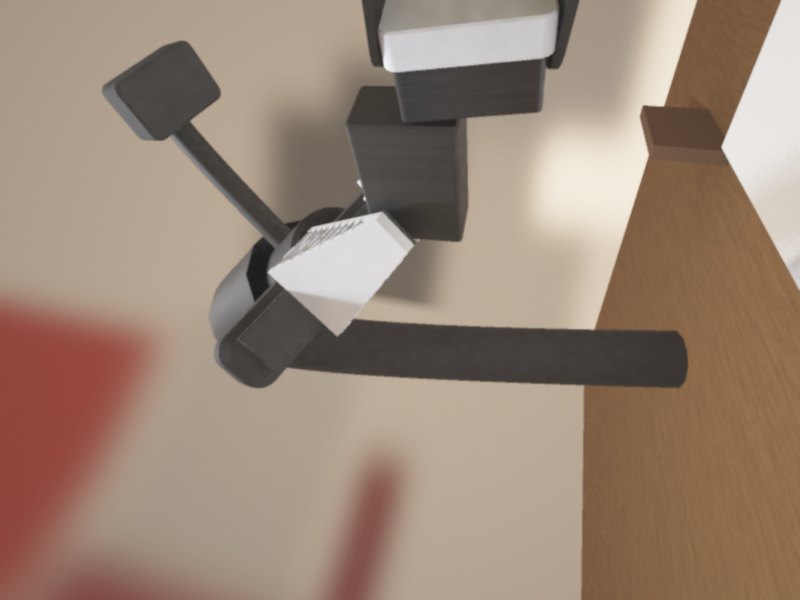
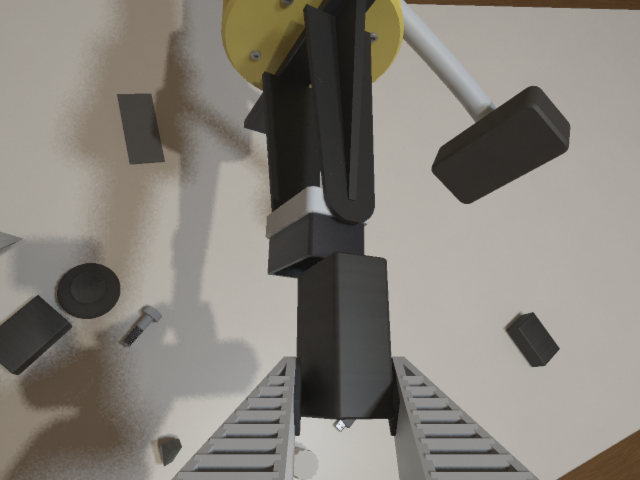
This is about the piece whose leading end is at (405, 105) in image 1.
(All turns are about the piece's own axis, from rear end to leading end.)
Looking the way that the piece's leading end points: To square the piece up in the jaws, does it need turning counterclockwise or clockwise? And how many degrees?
Counterclockwise, 24.0 deg
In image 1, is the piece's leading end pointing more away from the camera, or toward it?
Toward
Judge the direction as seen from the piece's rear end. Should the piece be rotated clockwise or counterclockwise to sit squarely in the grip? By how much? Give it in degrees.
Counterclockwise, 24.0 deg
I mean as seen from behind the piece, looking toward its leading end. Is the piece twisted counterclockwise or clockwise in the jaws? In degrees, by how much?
Clockwise, 24.0 deg
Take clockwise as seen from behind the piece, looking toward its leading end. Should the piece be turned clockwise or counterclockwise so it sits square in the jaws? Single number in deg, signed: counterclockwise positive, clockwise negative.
24.0
